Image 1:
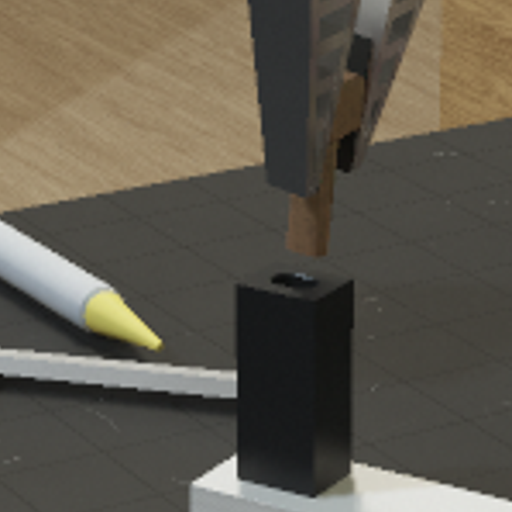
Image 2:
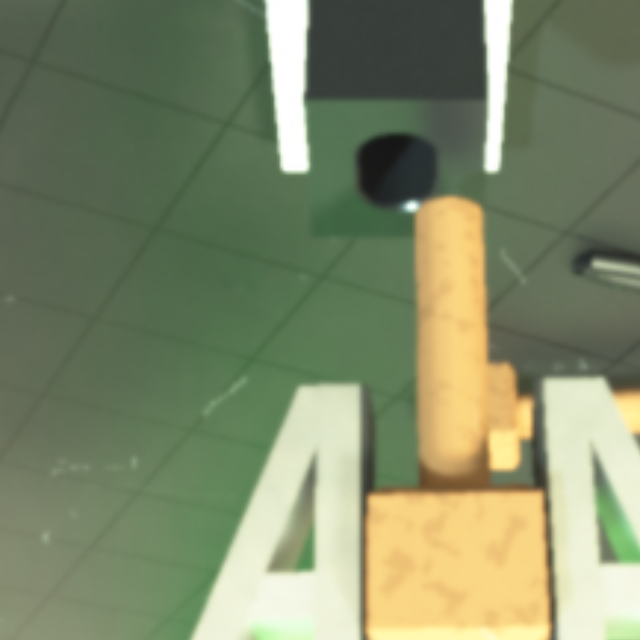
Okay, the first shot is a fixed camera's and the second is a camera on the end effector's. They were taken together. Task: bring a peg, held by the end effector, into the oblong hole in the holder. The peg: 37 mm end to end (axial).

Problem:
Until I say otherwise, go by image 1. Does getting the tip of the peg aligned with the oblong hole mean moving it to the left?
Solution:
yes

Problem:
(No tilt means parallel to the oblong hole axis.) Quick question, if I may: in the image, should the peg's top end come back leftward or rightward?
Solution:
It should come back 4.7° leftward.

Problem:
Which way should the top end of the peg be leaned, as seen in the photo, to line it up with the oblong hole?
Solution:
Left

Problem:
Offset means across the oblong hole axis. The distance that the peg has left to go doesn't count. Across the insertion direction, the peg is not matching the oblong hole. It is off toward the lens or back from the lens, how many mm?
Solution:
Back from the lens, 3.5 mm.

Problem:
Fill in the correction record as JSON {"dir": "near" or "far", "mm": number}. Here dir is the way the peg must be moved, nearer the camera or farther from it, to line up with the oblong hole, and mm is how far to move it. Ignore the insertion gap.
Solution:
{"dir": "near", "mm": 3.5}

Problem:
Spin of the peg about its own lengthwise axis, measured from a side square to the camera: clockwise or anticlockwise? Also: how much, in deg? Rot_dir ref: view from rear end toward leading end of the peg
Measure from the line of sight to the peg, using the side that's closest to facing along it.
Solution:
Hard to tell from this view: somewhere between 60.0 degrees clockwise and 23.0 degrees clockwise. A closer look or another angle would help.

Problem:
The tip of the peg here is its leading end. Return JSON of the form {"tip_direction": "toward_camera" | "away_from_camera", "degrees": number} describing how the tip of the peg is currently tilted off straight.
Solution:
{"tip_direction": "away_from_camera", "degrees": 2.8}

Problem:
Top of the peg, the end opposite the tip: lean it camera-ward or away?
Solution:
Away
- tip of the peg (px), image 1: [307, 249]
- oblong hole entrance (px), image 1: [294, 280]
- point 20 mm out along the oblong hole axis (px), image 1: [294, 185]
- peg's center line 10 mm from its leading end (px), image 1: [311, 203]
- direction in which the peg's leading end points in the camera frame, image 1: [-0.09, 0.84, 0.53]
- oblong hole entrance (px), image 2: [396, 172]
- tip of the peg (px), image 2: [449, 225]
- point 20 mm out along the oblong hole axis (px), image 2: [397, 375]
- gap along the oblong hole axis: 5.4 mm
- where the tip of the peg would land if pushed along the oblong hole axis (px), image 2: [447, 175]
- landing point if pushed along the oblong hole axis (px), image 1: [307, 274]

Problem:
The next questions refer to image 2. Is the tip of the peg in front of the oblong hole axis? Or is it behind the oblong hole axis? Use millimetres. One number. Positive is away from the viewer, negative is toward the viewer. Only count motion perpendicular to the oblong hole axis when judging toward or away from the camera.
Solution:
0.4

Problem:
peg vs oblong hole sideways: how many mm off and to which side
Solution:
4.3 mm, right

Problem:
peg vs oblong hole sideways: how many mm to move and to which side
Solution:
4.3 mm, left
